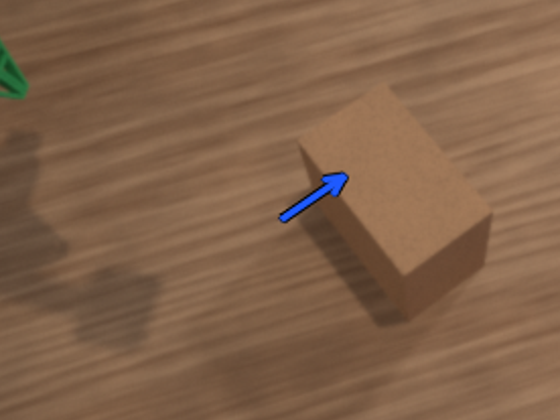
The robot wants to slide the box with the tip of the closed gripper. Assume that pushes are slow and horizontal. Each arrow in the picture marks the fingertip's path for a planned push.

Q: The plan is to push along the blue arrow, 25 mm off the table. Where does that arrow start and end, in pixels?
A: From [283, 218] to [343, 177]

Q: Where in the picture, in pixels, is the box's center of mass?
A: [396, 207]

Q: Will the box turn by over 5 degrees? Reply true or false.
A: true
